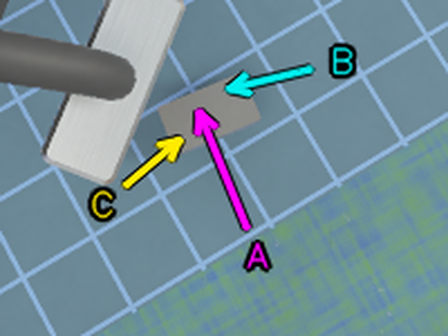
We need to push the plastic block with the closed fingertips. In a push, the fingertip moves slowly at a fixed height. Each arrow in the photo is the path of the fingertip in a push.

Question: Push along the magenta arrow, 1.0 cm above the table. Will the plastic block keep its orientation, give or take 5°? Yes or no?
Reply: No
